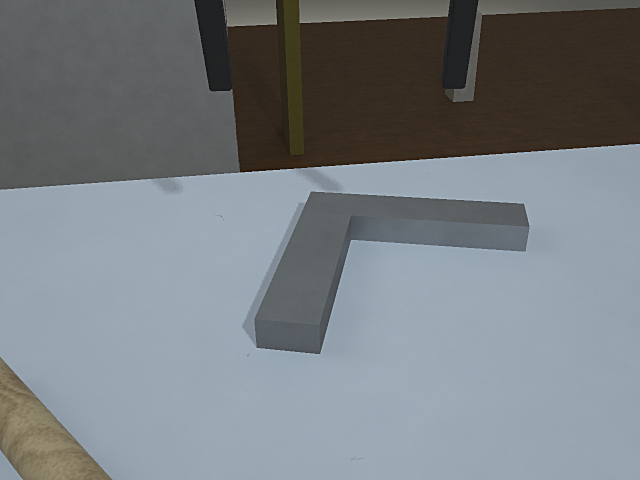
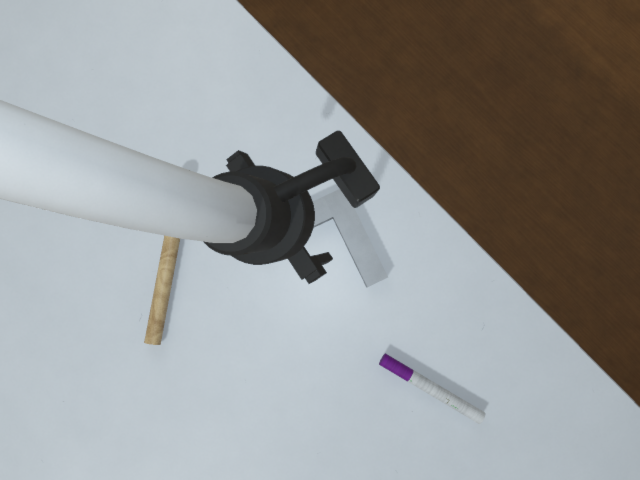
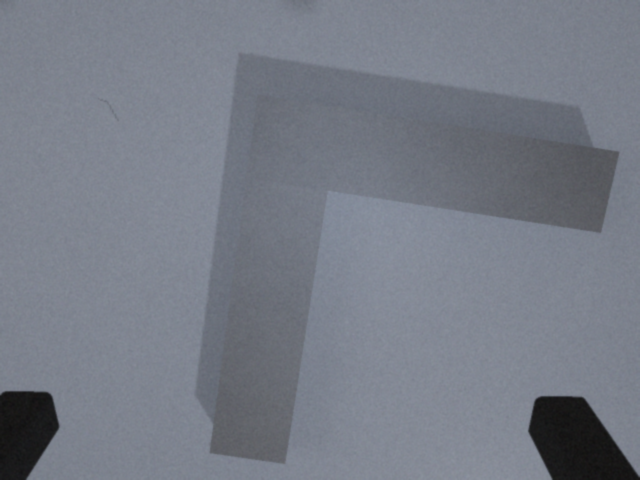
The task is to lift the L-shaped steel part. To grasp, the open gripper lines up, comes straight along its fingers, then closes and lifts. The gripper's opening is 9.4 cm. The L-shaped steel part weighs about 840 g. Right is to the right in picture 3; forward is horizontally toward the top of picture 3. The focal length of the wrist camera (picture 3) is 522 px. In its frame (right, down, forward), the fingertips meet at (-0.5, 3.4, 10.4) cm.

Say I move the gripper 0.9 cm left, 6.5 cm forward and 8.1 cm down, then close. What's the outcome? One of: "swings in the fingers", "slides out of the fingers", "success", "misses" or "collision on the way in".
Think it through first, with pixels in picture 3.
Open fingertips: (138, 114) and (418, 117)
Their height above the table: 2.2 cm
Way in: clear.
Between the pads: nothing. They close 0.5 cm short of it.
Answer: misses
